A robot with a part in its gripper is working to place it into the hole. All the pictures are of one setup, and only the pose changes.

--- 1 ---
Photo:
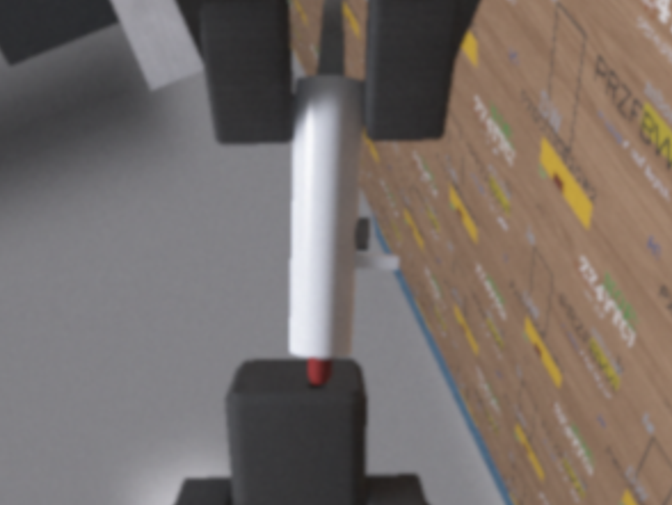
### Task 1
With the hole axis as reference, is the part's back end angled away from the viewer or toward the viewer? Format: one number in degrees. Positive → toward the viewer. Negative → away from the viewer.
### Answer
-5
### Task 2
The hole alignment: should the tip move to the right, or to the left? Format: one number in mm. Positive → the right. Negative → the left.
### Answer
-0.2
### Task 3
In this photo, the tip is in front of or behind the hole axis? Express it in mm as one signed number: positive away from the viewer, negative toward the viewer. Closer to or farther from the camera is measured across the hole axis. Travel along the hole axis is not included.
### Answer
-9.8
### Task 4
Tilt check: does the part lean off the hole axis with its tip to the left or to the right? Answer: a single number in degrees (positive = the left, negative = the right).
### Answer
+3

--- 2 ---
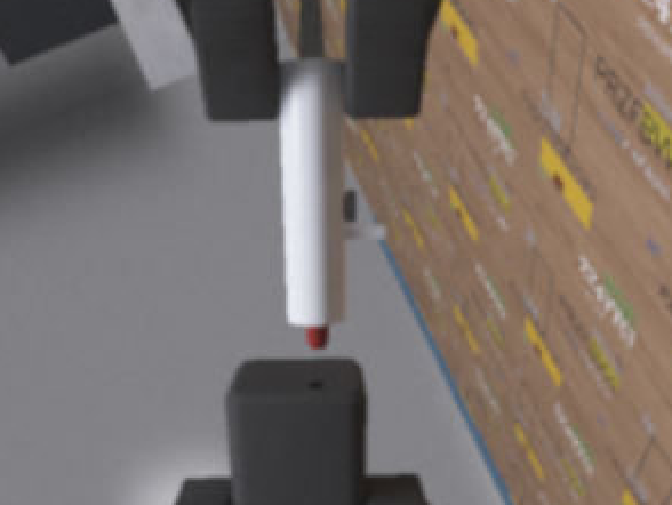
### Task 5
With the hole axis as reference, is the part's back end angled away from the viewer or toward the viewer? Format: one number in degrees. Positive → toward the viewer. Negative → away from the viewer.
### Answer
-1
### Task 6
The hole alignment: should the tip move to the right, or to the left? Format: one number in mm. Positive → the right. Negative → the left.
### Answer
0.0
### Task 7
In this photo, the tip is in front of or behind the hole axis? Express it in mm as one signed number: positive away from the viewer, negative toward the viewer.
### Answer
+0.1
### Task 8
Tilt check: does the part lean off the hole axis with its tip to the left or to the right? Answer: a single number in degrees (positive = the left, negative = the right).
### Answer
0

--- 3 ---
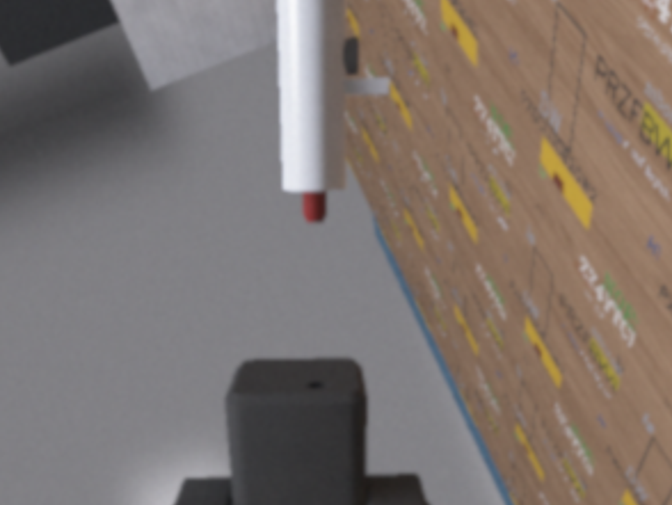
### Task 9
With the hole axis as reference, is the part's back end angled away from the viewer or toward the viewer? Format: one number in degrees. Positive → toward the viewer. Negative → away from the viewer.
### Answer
0
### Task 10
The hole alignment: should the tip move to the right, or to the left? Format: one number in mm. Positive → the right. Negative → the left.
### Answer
0.0
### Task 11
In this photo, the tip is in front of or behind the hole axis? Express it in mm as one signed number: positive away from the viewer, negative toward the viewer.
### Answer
0.0
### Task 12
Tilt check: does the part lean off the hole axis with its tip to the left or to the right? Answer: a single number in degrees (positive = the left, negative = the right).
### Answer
+1

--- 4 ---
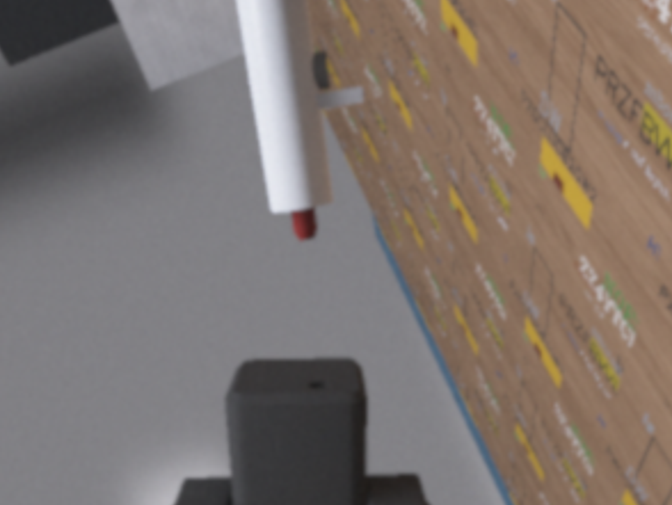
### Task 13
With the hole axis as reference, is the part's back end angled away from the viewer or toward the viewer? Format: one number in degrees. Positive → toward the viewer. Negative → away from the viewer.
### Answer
0
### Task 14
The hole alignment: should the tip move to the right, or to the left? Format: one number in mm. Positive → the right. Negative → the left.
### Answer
+1.3
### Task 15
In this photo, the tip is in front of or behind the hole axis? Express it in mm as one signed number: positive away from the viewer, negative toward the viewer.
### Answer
-1.1
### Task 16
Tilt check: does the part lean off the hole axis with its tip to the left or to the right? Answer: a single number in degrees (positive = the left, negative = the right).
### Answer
-7

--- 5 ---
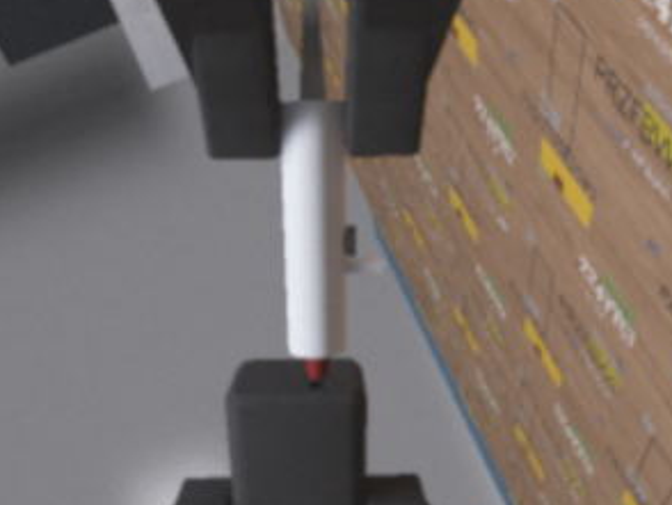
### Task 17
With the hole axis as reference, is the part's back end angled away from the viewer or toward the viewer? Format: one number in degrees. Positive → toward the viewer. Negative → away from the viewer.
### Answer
0
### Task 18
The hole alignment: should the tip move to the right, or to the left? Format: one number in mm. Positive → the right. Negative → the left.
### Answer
0.0
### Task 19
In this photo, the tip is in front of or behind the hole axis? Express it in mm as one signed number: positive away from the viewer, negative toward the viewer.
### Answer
0.0
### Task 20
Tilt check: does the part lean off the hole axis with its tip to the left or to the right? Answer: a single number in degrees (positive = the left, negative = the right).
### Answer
0

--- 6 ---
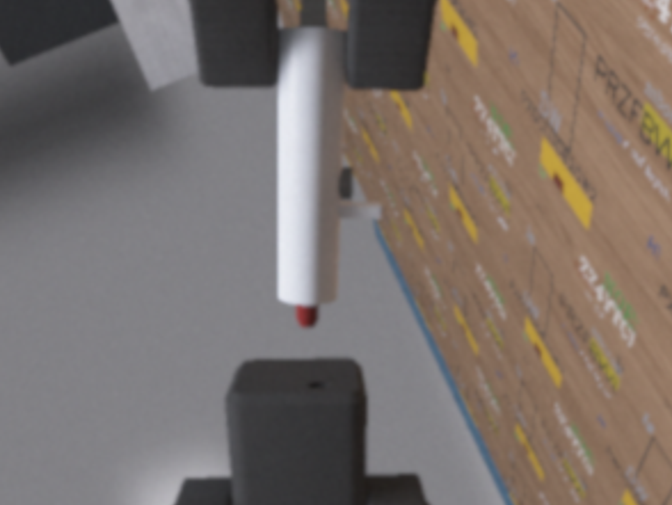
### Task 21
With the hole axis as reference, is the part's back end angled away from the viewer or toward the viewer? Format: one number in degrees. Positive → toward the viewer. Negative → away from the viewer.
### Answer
+4
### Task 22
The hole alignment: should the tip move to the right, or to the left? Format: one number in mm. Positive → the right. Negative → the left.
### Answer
+1.6
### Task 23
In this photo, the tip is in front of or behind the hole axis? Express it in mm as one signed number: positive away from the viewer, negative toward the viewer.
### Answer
+0.5
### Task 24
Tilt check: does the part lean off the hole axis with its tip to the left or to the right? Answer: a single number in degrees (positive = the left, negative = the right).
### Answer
+3

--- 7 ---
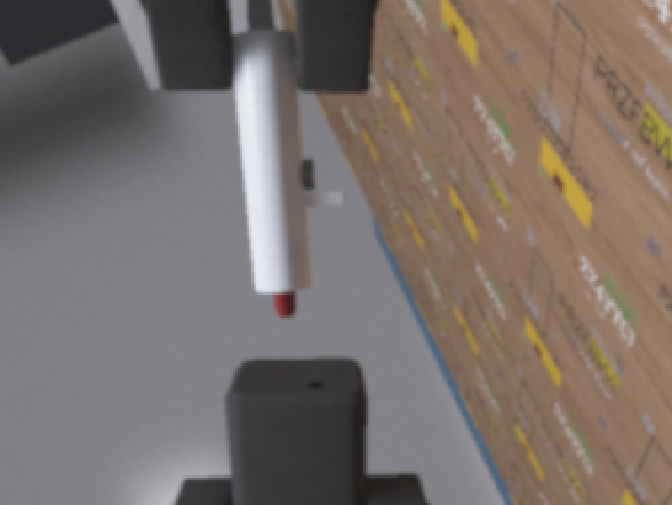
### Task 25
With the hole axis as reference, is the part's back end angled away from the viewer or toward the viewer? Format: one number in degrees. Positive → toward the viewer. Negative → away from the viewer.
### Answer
-2
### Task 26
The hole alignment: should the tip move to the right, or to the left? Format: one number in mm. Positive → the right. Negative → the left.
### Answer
+5.1
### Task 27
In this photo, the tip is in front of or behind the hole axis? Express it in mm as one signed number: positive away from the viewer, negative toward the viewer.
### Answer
+5.8
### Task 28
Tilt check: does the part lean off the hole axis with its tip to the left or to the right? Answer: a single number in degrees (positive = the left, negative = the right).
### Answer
-3

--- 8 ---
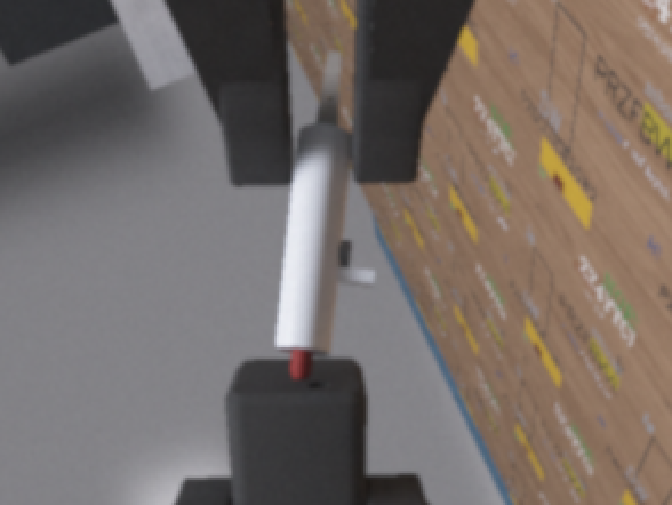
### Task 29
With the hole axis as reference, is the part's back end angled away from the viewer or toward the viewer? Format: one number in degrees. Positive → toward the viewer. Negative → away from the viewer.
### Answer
-23
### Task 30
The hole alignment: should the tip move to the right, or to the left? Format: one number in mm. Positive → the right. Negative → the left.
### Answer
+3.1
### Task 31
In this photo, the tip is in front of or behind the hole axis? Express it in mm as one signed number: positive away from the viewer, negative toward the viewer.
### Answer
+1.8
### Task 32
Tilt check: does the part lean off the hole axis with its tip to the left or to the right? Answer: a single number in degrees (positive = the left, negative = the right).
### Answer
+8
